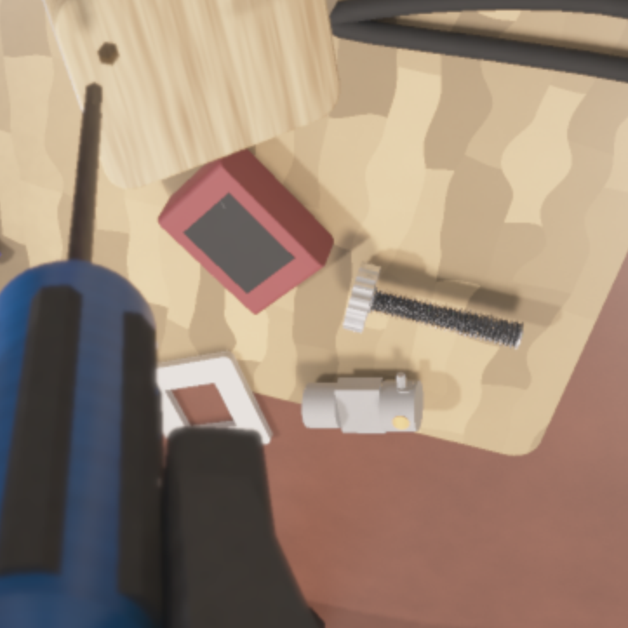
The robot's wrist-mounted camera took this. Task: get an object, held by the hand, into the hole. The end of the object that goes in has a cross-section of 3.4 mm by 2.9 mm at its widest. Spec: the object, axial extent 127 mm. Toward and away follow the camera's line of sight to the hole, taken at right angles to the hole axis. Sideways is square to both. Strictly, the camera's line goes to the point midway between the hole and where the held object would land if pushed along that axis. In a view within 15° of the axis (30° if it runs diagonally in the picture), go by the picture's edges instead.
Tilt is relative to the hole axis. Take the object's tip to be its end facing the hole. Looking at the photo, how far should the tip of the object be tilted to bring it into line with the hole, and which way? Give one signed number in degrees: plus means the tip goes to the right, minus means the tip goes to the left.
-10°
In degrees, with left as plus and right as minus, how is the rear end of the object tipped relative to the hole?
+10°
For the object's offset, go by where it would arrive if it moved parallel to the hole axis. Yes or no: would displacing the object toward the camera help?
Yes
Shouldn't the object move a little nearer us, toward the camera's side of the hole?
Yes
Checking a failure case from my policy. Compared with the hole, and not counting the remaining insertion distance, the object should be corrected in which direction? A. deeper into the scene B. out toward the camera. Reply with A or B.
B
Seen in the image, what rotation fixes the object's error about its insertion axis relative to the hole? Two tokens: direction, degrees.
anticlockwise 20
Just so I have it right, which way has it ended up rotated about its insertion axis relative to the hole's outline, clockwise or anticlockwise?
Clockwise
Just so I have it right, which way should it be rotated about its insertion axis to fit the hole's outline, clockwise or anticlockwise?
Anticlockwise
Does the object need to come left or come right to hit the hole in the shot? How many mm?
Right, 4.8 mm
